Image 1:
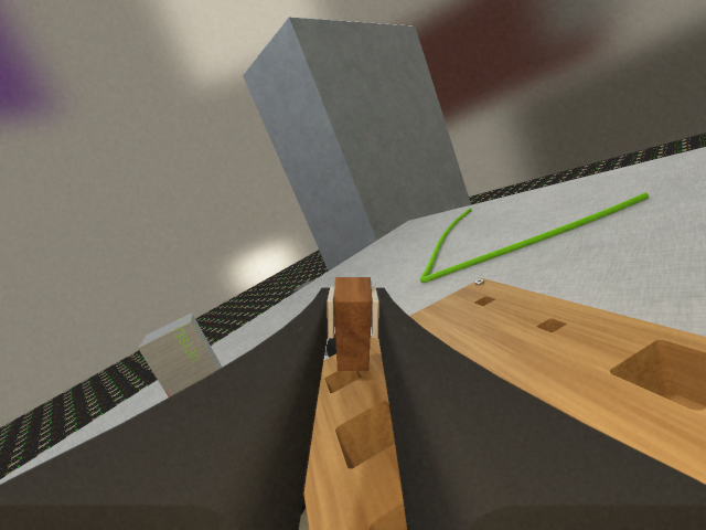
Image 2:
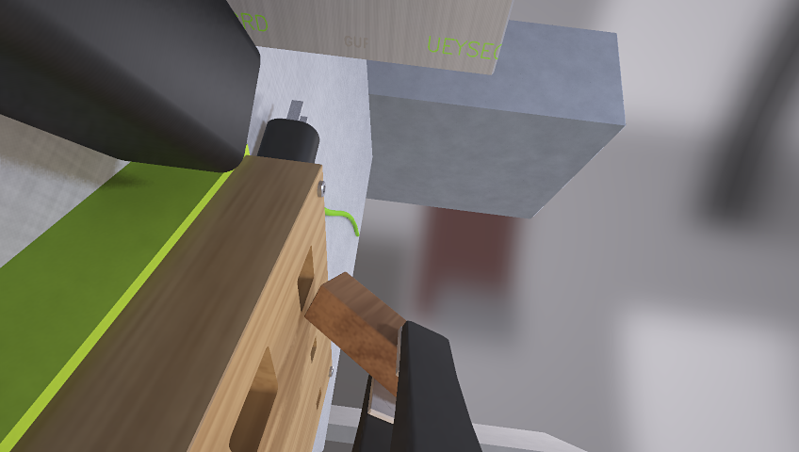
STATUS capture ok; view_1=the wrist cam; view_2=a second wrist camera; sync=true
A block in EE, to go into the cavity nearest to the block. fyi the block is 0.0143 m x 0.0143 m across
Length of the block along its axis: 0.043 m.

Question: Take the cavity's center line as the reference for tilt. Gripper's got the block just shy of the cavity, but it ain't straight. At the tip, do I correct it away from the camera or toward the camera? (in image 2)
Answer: Toward
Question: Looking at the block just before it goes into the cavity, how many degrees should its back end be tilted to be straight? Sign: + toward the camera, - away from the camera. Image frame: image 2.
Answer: -9°
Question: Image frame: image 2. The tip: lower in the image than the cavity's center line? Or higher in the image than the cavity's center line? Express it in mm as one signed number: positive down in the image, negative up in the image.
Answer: 3.8
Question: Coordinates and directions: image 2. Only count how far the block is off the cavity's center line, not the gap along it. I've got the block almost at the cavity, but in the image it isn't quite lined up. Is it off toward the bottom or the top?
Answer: bottom
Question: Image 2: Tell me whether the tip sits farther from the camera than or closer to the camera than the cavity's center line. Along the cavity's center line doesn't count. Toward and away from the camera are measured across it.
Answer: Farther
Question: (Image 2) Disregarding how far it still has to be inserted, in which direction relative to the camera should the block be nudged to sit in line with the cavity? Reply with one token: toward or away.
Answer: toward
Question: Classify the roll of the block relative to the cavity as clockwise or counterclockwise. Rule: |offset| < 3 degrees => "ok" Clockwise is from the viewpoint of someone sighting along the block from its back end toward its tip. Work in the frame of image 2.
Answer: Clockwise
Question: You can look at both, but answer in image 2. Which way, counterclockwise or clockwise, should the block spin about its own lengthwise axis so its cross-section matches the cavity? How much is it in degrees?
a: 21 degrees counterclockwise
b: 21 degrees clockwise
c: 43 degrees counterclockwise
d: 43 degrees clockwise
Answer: a
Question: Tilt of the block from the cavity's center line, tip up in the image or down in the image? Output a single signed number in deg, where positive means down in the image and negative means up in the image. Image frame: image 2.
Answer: -31
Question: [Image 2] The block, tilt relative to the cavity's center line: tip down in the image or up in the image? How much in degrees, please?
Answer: 31 degrees up
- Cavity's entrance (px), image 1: (342, 377)
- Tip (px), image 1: (352, 358)
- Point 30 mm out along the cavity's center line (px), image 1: (316, 321)
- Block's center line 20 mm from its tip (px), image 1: (352, 329)
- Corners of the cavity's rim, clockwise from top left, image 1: (324, 378), (352, 362), (361, 377), (330, 394)
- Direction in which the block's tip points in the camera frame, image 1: [0.00, 0.80, 0.61]
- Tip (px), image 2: (325, 293)
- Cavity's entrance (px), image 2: (306, 278)
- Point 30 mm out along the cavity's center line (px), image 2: (403, 291)
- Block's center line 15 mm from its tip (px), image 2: (360, 322)
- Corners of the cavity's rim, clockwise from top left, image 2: (311, 243), (314, 276), (301, 314), (296, 280)
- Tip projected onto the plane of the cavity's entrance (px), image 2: (309, 291)
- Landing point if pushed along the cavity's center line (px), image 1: (357, 367)
